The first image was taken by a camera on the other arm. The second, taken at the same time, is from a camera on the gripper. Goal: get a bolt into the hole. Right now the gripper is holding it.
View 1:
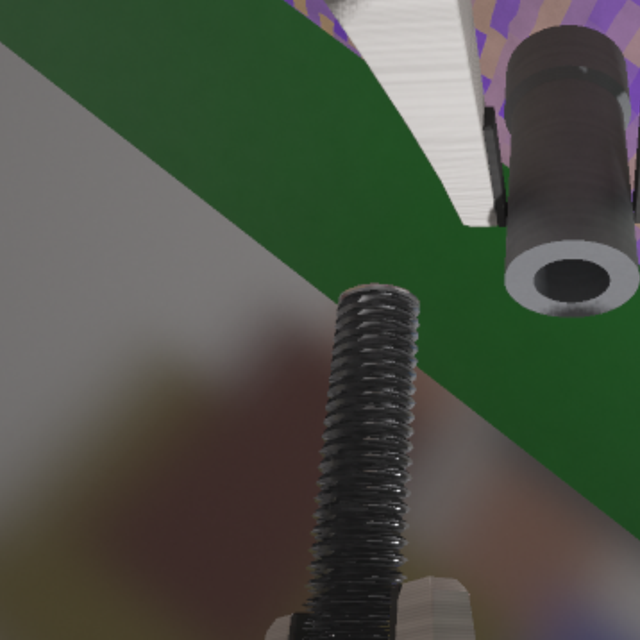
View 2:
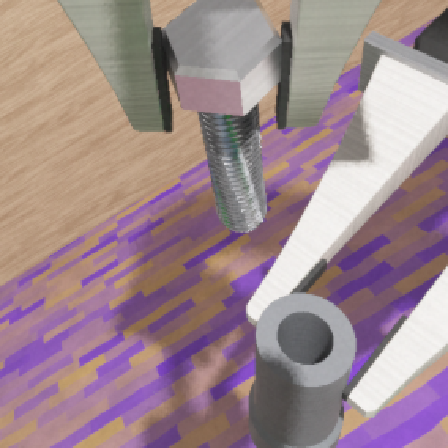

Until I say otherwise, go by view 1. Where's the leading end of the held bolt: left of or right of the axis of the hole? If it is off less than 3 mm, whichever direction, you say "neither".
Left
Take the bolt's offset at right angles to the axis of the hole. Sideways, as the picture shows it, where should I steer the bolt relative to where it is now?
Further right
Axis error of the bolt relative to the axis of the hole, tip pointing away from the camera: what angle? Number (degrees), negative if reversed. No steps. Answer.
-8
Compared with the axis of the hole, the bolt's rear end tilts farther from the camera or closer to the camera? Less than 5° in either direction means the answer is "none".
Farther
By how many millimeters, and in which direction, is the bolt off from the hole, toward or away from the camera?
6.8 mm toward the camera
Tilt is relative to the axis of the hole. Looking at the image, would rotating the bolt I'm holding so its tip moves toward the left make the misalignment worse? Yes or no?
Yes
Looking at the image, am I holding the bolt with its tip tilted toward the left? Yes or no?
Yes
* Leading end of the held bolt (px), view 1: (379, 300)
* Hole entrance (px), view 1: (571, 281)
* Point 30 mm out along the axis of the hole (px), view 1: (576, 465)
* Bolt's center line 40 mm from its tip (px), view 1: (353, 616)
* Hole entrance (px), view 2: (305, 337)
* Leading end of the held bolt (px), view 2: (241, 211)
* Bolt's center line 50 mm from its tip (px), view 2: (224, 78)
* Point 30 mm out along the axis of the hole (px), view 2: (315, 264)
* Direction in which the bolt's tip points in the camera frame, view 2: [0.16, 0.61, 0.77]
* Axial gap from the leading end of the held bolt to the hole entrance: 10.3 mm
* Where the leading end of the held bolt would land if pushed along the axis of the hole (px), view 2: (241, 235)
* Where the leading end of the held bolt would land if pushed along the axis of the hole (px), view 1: (389, 243)
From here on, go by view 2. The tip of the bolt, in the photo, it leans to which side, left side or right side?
right
